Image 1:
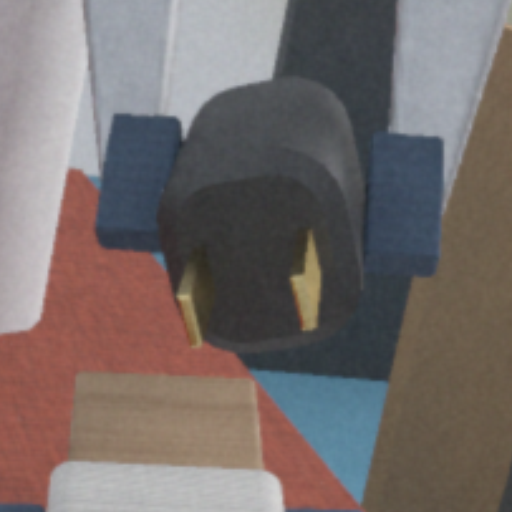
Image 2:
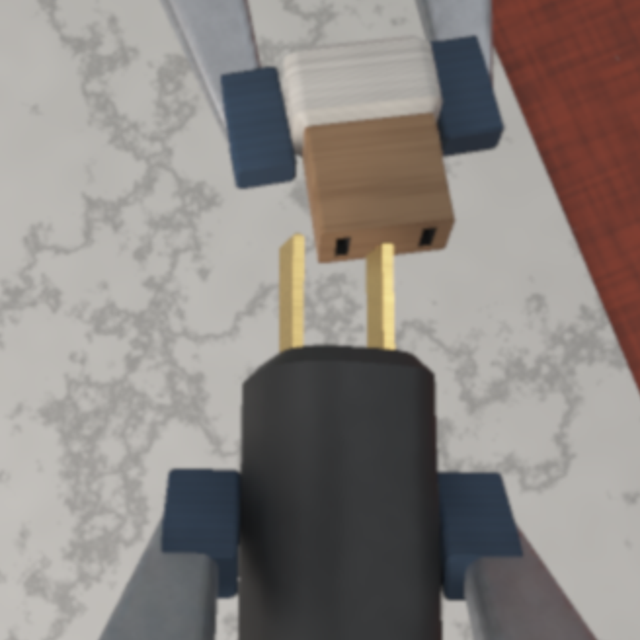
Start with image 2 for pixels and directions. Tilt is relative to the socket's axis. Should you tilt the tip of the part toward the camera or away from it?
away
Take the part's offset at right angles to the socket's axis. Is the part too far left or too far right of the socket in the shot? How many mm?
Left, 7 mm
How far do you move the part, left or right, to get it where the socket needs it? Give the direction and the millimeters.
7 mm right
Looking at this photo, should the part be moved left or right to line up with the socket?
It should be moved right.
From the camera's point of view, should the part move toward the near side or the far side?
Toward the far side.
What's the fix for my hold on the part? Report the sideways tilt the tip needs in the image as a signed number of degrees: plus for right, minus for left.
-8°
